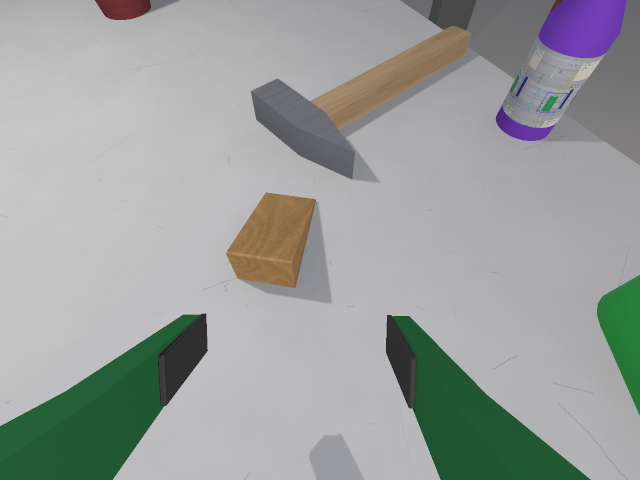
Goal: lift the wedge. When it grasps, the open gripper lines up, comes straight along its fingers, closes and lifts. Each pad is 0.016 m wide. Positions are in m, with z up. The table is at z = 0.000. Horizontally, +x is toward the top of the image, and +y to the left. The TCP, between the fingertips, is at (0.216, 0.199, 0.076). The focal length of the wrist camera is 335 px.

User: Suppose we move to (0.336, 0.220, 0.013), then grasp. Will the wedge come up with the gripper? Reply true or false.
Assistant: true

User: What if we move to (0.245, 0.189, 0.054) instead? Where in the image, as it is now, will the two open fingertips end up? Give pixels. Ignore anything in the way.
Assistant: (248, 289) and (391, 290)

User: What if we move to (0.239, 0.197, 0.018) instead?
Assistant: (245, 324) and (369, 325)

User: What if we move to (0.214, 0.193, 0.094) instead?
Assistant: (209, 322) and (412, 323)

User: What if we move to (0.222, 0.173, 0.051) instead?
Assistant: (277, 334) and (430, 336)
